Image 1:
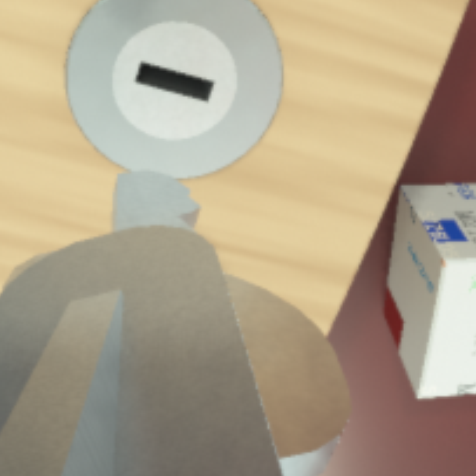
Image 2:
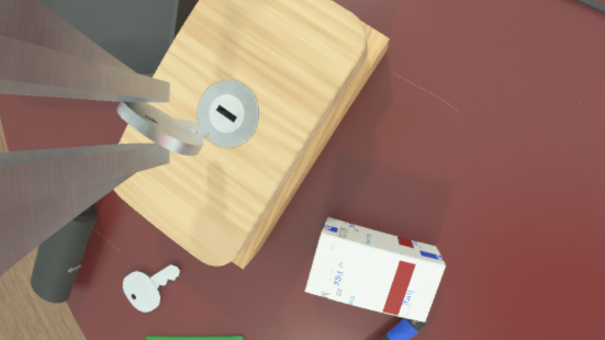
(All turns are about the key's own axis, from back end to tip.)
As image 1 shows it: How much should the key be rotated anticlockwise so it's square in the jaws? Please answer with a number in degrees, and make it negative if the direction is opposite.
31

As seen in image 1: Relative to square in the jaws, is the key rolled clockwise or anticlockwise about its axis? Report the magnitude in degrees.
Clockwise, 31°

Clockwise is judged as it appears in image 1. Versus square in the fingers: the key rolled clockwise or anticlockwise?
Clockwise

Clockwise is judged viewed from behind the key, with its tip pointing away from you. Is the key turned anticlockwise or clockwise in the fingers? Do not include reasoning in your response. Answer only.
Clockwise
